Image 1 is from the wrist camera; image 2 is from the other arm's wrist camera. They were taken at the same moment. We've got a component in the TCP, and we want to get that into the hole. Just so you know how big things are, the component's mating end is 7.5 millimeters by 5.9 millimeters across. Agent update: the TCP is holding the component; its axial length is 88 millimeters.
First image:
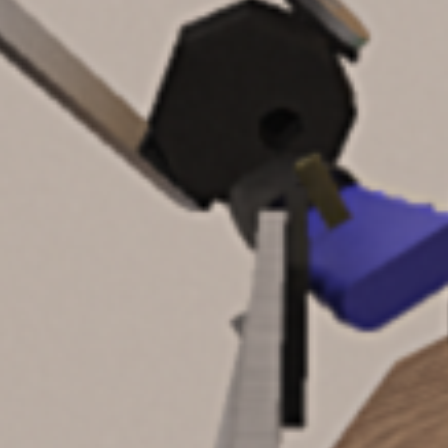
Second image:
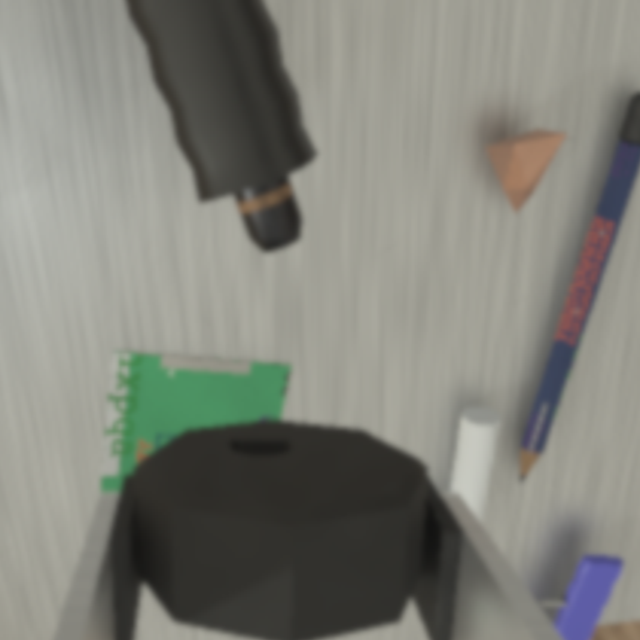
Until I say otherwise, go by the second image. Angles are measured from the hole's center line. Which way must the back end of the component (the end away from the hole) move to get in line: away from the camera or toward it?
Away from the camera

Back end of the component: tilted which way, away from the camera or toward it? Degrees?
Toward the camera, 8°

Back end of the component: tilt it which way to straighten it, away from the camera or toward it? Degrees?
Away from the camera, 8°

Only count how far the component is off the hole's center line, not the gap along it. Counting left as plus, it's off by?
-2.2 mm

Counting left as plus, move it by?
2.2 mm

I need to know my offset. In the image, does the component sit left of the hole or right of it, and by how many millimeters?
Right of it, 2.2 mm

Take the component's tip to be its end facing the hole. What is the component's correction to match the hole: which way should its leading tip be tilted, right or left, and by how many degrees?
Left, 20 degrees

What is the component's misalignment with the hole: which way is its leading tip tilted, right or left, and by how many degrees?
Right, 20 degrees

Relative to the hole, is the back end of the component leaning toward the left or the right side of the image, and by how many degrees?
Toward the left side, 20 degrees
